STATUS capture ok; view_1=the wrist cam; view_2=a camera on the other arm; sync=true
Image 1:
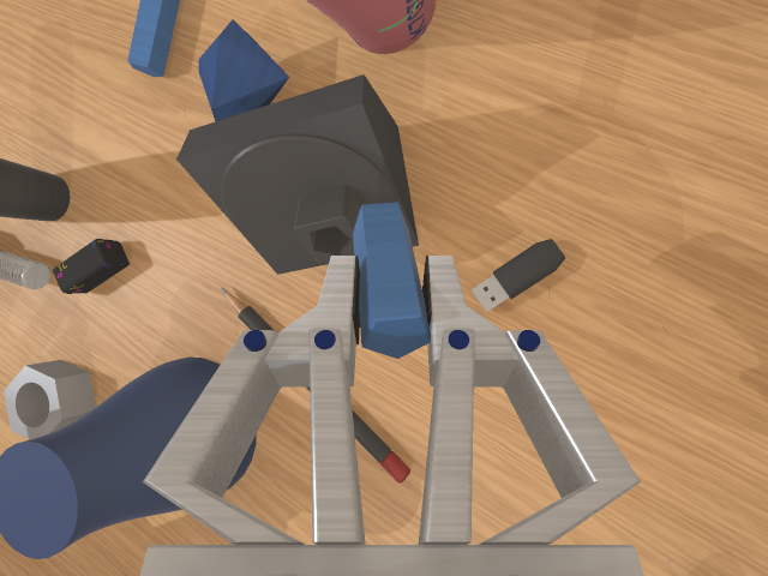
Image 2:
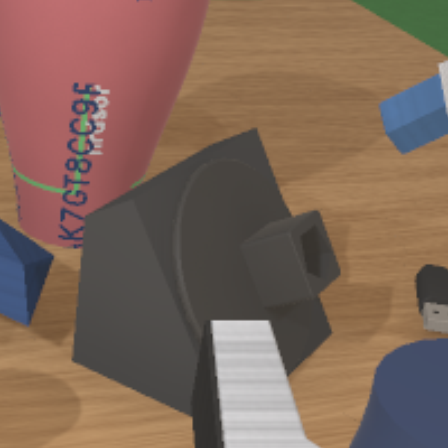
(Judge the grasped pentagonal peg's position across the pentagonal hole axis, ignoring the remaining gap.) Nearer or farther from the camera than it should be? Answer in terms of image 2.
farther

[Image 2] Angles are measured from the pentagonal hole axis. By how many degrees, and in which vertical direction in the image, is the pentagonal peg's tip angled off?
7° down

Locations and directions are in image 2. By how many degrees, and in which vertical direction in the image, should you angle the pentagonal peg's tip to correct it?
7° up

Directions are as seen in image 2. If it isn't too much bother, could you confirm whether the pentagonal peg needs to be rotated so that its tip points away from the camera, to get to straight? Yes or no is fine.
Yes

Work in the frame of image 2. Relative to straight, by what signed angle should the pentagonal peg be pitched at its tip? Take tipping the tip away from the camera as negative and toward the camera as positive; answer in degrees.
-8°

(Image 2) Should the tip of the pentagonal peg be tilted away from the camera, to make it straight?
Yes

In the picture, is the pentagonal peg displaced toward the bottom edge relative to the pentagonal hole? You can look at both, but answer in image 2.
No

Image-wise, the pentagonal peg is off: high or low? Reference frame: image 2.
High

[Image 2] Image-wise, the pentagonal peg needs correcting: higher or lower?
Lower
